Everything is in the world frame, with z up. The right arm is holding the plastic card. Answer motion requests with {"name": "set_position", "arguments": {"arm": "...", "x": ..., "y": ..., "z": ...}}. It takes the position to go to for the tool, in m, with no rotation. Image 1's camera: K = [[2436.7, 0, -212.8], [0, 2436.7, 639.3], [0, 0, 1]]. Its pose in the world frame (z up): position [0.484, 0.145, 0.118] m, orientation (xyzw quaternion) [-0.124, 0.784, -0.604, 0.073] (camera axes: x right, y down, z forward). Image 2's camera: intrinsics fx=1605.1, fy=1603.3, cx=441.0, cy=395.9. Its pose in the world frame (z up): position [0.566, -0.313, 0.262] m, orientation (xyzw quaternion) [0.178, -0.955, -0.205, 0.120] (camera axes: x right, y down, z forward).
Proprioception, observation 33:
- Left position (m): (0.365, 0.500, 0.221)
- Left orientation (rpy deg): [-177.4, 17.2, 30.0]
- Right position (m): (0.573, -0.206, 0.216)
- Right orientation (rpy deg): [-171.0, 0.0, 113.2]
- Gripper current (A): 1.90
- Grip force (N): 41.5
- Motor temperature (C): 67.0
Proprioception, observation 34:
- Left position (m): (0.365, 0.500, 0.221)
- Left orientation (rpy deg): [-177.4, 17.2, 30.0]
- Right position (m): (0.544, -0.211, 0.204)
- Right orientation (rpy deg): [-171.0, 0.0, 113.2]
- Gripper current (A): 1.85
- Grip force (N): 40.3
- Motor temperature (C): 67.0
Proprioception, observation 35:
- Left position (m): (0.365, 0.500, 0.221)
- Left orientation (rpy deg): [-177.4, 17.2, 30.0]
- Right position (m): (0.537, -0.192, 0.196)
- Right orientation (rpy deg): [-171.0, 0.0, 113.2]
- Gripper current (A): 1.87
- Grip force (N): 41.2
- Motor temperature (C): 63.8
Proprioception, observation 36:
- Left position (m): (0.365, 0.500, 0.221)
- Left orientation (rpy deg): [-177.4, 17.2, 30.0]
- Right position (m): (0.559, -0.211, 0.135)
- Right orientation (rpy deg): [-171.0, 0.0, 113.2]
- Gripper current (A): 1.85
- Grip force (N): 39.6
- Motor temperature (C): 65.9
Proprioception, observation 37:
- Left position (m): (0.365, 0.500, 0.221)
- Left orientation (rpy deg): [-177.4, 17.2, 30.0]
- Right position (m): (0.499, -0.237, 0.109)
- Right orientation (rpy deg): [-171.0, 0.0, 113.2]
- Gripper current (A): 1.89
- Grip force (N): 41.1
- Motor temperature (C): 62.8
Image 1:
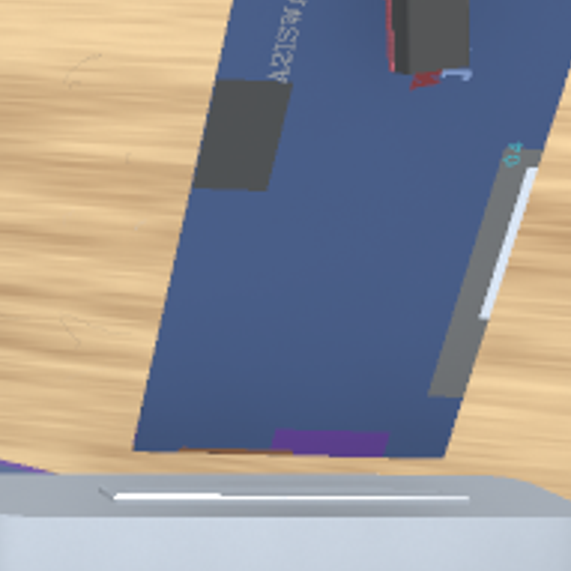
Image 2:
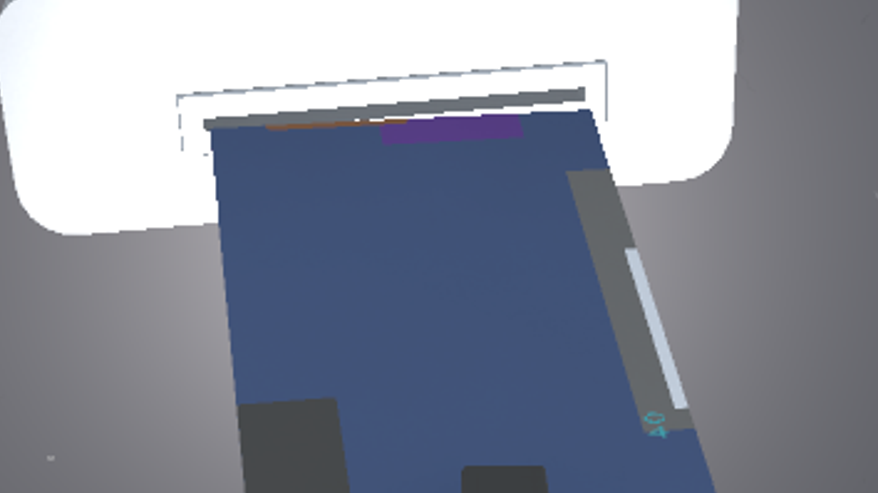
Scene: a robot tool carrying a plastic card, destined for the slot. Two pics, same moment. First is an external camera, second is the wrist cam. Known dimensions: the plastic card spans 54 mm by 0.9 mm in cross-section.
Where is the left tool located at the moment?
(0.365, 0.500, 0.221)
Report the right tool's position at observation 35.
(0.537, -0.192, 0.196)
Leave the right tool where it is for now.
{"name": "set_position", "arguments": {"arm": "right", "x": 0.499, "y": -0.237, "z": 0.109}}
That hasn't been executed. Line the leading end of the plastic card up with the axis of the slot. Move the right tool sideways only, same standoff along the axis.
{"name": "set_position", "arguments": {"arm": "right", "x": 0.499, "y": -0.237, "z": 0.109}}
